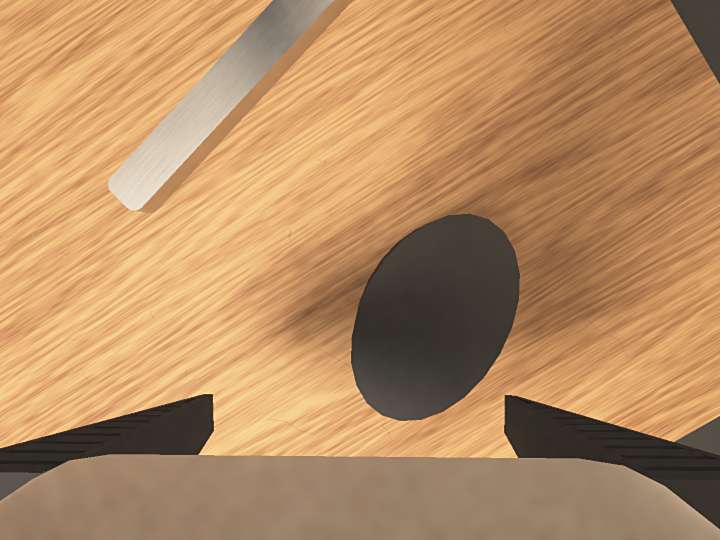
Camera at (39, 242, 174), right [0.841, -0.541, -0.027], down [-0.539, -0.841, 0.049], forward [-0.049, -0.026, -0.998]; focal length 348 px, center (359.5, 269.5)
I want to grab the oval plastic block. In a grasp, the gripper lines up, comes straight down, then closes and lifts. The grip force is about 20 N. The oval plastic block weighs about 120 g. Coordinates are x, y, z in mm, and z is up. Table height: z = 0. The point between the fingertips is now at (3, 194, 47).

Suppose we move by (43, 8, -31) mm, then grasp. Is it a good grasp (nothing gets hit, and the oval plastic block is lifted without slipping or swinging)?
Yes

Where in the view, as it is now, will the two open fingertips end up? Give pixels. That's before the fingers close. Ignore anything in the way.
(311, 318) and (550, 318)

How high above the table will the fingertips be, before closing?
16 mm

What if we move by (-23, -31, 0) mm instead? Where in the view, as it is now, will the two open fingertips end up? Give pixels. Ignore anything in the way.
(208, 510) and (494, 514)

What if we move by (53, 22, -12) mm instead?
(304, 284) and (578, 283)
